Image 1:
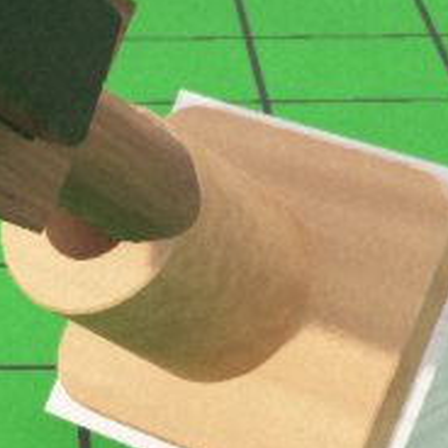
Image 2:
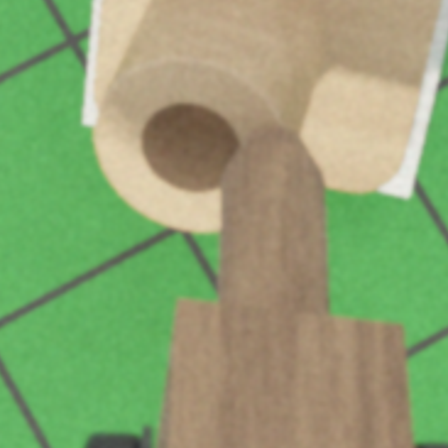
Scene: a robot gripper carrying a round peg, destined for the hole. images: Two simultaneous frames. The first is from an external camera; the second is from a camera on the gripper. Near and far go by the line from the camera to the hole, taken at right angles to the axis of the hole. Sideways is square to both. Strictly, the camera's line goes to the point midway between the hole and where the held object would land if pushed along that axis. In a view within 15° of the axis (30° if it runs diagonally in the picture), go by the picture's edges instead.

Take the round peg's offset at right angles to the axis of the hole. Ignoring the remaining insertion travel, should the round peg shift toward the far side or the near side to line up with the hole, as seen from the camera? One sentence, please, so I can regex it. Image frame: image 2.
It should shift toward the far side.

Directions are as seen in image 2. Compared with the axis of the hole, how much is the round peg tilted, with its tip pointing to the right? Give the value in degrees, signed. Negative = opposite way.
-10

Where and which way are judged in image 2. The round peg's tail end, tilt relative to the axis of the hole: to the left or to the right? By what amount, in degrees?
Right, 10 degrees
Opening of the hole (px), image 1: (91, 205)
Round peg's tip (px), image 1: (167, 203)
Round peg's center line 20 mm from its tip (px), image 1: (91, 153)
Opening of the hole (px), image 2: (191, 148)
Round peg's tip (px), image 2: (272, 151)
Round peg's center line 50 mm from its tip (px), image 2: (274, 435)
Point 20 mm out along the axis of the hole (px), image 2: (155, 240)
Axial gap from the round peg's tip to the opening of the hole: 1 mm
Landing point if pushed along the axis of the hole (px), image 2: (274, 148)
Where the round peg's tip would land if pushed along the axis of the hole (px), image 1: (171, 205)
